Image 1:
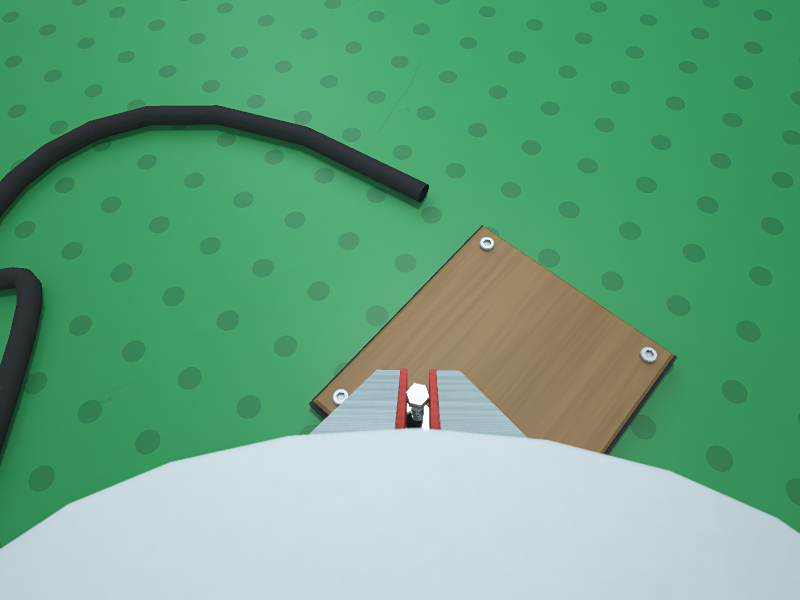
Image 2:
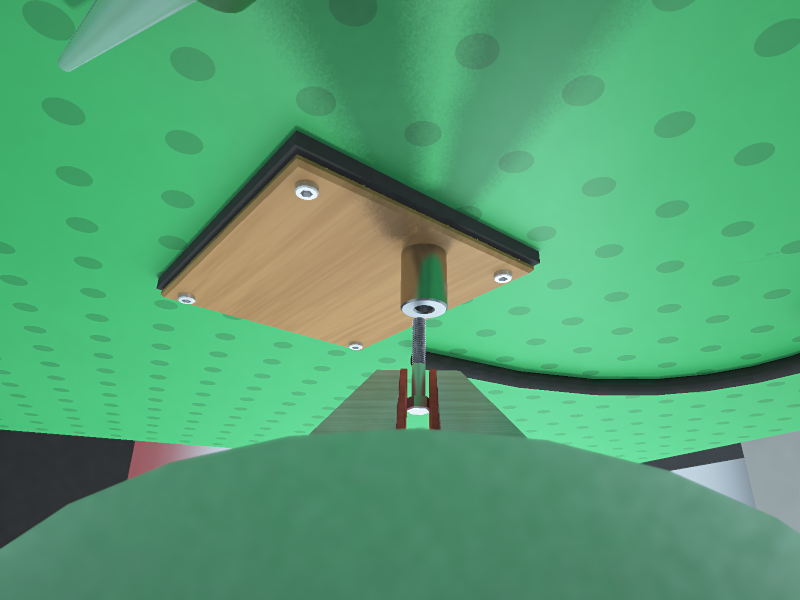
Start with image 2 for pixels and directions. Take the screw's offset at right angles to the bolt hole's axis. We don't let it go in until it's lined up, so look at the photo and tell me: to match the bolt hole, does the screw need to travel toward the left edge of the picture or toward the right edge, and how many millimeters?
Toward the right edge, 1 mm

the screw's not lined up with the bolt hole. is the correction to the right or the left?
to the right

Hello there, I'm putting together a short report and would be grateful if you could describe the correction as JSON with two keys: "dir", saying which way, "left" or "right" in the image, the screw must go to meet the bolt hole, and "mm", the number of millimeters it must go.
{"dir": "right", "mm": 1}

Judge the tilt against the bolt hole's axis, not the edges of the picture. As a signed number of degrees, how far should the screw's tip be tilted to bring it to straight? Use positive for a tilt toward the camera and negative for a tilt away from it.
+4°

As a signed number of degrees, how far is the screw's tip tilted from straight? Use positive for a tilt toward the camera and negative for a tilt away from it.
-4°

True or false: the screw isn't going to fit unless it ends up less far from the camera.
True

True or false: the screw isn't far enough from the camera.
False

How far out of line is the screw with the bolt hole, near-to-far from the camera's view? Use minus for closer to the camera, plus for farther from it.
+1 mm
